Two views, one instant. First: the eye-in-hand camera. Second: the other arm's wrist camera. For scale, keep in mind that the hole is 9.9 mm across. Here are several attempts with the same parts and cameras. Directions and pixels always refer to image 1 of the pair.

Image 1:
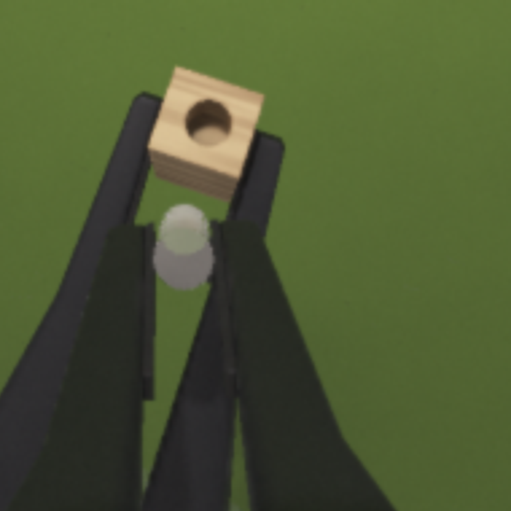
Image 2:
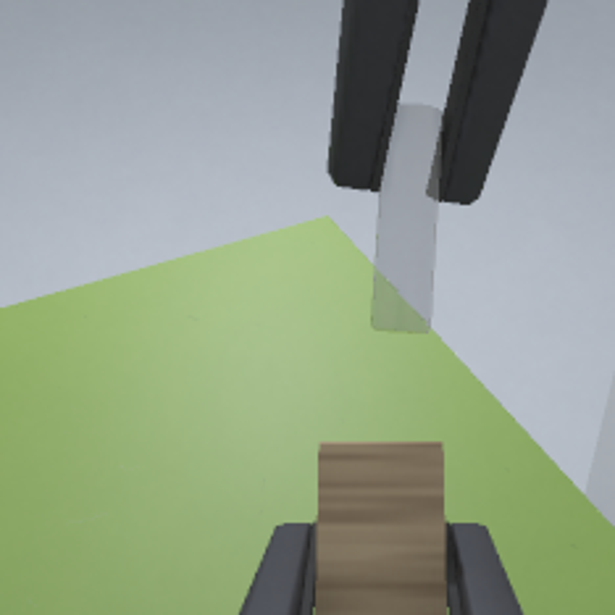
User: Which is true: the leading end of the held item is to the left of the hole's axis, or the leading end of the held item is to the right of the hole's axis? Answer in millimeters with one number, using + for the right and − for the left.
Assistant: -5.2

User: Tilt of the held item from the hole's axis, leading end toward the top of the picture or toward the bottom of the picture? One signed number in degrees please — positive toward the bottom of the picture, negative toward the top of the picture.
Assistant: -11

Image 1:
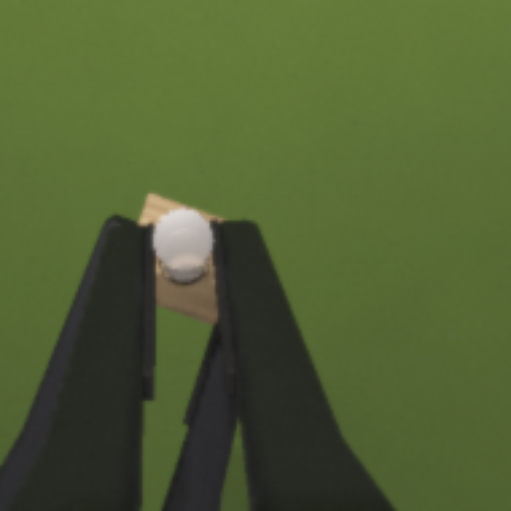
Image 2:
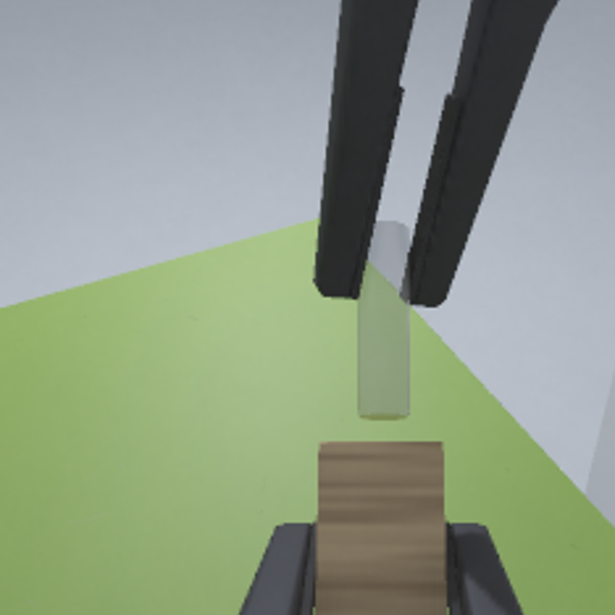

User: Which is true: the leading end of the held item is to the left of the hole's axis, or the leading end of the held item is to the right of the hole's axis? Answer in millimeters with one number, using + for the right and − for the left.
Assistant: 0.0

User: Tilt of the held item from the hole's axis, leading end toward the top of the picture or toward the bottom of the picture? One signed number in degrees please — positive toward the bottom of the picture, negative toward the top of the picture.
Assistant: 0
